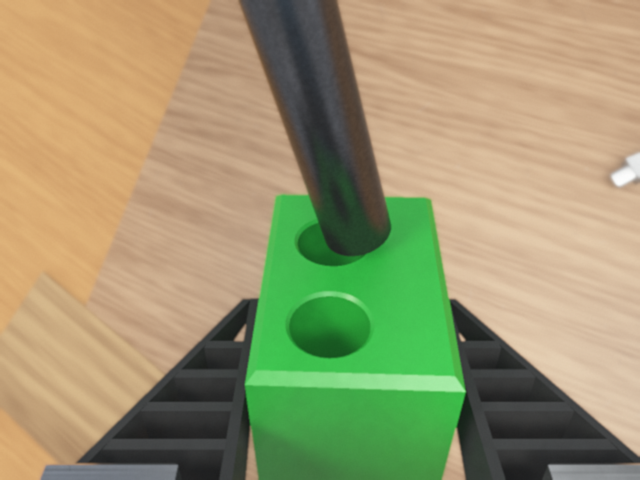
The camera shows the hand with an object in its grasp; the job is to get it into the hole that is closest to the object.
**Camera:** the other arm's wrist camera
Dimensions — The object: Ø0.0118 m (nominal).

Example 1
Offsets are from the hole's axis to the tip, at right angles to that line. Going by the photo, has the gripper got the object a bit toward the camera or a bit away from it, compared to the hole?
A bit away from the camera, 0.8 mm.
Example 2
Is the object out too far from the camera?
Yes
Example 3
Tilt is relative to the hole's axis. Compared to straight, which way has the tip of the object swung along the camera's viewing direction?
Away from the camera
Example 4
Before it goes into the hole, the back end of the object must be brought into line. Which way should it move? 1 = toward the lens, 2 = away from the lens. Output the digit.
2
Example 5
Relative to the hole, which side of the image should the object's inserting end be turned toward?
Left
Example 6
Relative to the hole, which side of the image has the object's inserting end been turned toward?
Right
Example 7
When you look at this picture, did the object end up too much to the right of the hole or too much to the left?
right
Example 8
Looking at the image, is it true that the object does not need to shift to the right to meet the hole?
Yes
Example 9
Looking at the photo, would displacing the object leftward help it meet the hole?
Yes
